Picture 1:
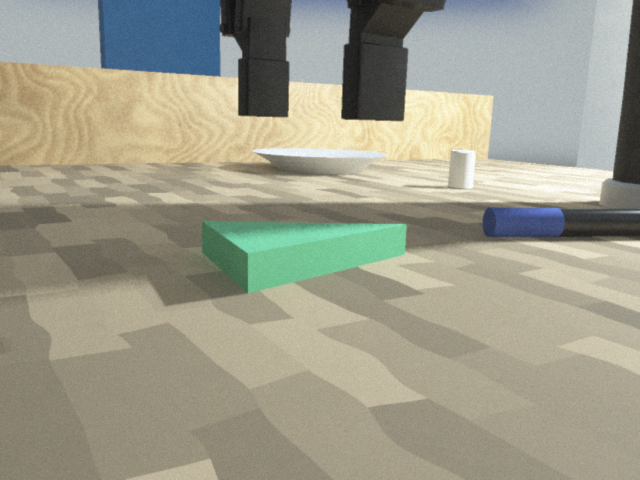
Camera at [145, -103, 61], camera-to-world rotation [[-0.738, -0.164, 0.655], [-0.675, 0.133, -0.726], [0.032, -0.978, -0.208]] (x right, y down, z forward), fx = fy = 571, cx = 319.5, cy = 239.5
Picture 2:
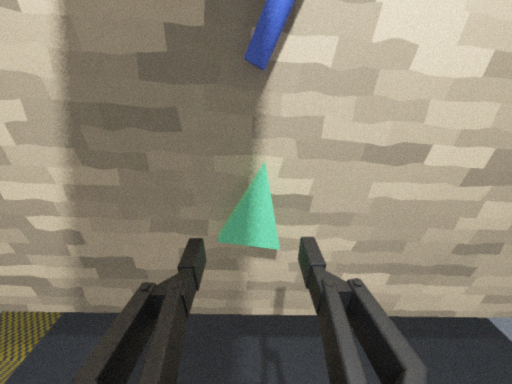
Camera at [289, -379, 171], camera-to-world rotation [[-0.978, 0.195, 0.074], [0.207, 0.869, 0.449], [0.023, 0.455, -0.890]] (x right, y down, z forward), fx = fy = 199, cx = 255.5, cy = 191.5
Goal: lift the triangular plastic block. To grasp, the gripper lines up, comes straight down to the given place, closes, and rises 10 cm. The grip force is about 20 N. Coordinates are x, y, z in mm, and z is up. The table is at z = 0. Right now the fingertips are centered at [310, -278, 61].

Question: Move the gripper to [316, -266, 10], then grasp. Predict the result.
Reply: It's held firmly, and lifts cleanly.

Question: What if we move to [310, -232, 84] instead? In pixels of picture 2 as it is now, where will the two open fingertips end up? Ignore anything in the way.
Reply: [219, 320] and [312, 318]

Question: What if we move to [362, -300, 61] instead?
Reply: [122, 239] and [221, 238]

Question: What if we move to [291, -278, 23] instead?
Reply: [234, 215] and [311, 214]
